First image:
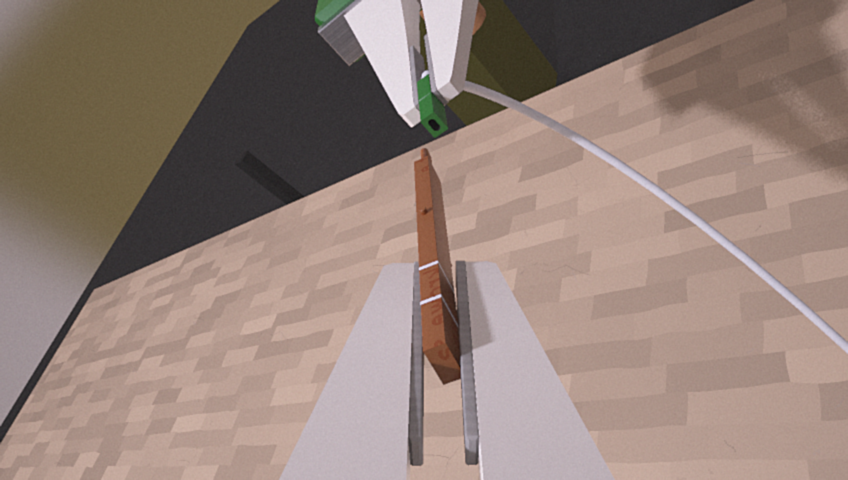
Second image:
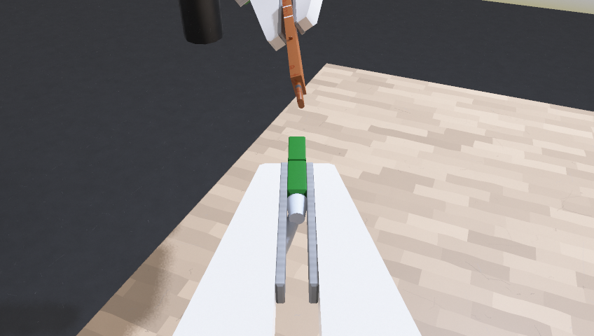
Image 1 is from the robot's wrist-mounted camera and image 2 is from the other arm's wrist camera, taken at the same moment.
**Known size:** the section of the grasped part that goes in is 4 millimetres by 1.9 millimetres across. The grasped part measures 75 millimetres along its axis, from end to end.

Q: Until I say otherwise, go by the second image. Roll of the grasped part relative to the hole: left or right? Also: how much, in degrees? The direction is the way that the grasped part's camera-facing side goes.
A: 14 deg left
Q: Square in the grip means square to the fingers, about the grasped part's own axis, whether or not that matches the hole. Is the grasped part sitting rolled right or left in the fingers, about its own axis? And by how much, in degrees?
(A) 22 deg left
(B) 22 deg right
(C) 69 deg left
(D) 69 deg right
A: B
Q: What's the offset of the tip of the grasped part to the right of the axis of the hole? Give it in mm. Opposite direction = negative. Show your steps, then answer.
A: Tip at (300, 103), hole at (297, 146)
Gap along the axis ≈ 18.3 mm
Pushed straight in, it lands at (301, 135)
Its miss has a component of 4.4 px right
Scale that way ≈ 3.52 px/mm
Offset = 4.4 / 3.52 = 1.2 mm
Answer: 1.2
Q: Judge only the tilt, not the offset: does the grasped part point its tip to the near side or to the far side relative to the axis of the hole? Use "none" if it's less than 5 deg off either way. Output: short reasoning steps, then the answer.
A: Tip at (300, 103)
50 mm back along its center line: (291, 30)
If it were straight, that would be at (299, 44)
The difference has a component of 14.7 px to the near side
At about 2.44 px/mm, that's 14.7 / 2.44 = 6.0 mm
Its back end leans asin(6.0 / 50) = 7° that way, so its tip points to the far side
Answer: Far side
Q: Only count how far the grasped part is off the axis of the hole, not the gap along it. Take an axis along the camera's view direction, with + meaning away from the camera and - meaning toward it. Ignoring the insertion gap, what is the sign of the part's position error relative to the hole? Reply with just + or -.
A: -
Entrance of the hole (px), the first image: (434, 125)
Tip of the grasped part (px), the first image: (425, 154)
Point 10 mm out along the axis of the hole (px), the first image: (436, 144)
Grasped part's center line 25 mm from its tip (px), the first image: (430, 203)
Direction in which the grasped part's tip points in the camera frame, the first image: [-0.03, -0.54, 0.84]
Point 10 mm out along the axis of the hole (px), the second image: (297, 128)
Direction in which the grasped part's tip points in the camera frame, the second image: [0.07, 0.69, -0.72]
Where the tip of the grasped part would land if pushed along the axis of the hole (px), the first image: (422, 117)
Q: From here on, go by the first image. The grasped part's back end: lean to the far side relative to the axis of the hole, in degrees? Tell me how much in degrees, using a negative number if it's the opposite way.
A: -8
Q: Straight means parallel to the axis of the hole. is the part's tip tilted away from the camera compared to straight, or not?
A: yes
